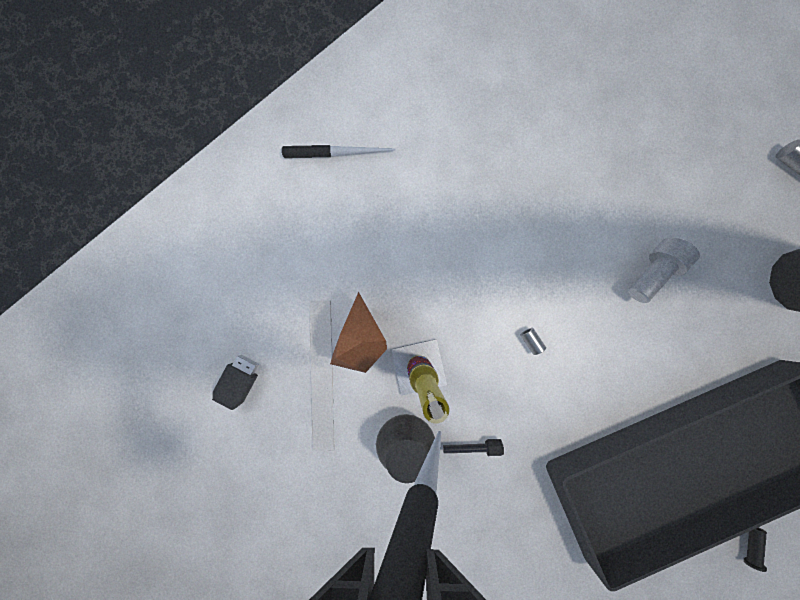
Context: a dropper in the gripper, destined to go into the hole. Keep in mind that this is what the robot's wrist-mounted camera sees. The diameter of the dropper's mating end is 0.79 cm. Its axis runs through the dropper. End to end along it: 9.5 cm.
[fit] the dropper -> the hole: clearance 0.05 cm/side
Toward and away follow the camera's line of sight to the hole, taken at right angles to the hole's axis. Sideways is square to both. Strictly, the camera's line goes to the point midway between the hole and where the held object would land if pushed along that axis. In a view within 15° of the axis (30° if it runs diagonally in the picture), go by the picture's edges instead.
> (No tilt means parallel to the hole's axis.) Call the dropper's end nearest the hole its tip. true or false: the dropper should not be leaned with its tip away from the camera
true
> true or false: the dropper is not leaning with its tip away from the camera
false
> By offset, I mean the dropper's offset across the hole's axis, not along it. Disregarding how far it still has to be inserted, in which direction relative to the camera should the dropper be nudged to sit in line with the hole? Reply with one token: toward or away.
toward
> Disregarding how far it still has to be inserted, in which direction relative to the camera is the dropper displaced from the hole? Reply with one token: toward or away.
away
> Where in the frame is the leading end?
(439, 432)
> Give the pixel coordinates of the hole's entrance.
(436, 410)
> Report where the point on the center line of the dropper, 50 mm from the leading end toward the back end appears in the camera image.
(424, 490)
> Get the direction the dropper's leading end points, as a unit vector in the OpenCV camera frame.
[0.21, 0.03, 0.98]
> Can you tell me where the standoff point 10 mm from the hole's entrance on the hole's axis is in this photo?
(438, 416)
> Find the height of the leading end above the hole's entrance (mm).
11.5 mm
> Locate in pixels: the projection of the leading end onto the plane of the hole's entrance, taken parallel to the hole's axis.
(436, 424)
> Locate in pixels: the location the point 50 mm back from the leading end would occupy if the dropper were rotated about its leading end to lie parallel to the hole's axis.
(461, 493)
